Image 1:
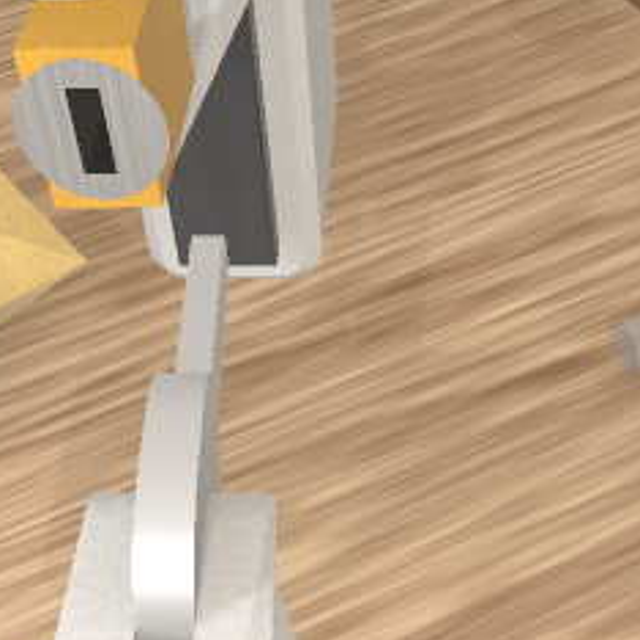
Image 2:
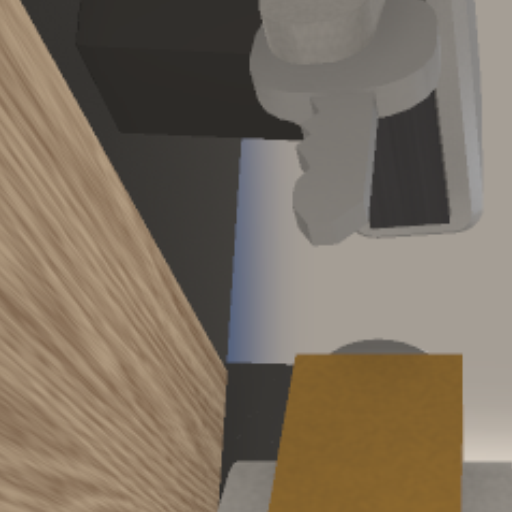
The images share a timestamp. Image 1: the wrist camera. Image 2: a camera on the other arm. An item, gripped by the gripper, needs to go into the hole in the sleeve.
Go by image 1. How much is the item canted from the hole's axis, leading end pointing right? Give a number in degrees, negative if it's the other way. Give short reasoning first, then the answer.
Leading end at (212, 253)
30 mm back along its center line: (186, 511)
If it were straight, that would be at (161, 510)
The difference has a component of 24.3 px right
At about 13.97 px/mm, that's 24.3 / 13.97 = 1.7 mm
Its rear end leans asin(1.7 / 30) = 3° that way, so its leading end points left
So: -3
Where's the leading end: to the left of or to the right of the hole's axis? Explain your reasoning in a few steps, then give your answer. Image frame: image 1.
Leading end at (212, 253), hole at (91, 132)
Gap along the axis ≈ 10.3 mm
Pushed straight in, it lands at (225, 186)
Its miss has a component of 143.5 px right
Scale that way ≈ 11.18 px/mm
Offset = 143.5 / 11.18 = 12.8 mm
So: Right
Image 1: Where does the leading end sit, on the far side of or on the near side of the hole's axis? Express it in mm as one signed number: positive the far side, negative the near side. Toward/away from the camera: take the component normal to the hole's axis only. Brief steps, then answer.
Image 1: leading end at (212, 253), hole at (91, 132)
Image 2: leading end at (322, 234), hole at (383, 393)
Let g be the gap along the axis, d the offset away from image 1's camera, and s the offset to the right in image 1
s ≈ 12.8 mm
In image 1 it looks 5.6 mm out along the axis: 0.57 g + 0.82 d - 0.08 s = 5.6
In image 2 it looks 14.8 mm out along the axis: 0.7 g - 0.35 d + 0.63 s = 14.8
Solving: g = 10.1 mm, d = 1.0 mm
So: 1.0
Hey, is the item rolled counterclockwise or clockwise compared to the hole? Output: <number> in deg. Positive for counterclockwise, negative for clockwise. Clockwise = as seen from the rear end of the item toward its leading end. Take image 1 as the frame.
-5
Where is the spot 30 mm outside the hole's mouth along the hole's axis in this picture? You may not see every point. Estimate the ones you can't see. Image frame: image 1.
(16, 354)
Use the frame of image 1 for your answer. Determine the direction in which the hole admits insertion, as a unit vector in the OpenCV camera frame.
[0.05, -0.76, 0.65]
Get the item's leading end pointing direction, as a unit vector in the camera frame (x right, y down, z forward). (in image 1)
[-0.02, -0.76, 0.65]
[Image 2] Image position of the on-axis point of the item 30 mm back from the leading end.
(345, 68)
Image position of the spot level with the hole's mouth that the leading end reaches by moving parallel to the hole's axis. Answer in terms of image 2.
(311, 301)
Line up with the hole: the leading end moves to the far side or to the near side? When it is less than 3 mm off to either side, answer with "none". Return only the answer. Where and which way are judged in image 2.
Far side
